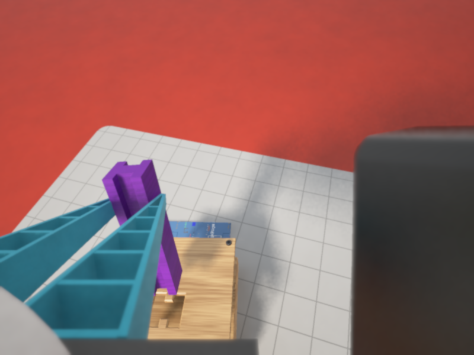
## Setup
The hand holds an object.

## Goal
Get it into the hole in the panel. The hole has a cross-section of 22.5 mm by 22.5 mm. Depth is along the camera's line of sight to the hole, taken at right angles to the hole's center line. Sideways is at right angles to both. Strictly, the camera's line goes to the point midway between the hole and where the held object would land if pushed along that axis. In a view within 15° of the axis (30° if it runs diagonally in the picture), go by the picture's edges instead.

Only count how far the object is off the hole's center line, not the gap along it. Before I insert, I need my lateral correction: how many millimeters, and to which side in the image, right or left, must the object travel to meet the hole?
6.9 mm, left

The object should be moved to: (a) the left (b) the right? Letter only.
a

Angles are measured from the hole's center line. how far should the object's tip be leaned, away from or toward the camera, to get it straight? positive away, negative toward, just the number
+11°

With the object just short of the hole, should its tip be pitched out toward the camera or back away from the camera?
Back away from the camera

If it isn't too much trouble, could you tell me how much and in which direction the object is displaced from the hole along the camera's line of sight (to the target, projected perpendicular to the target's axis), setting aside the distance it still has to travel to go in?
8.5 mm away from the camera
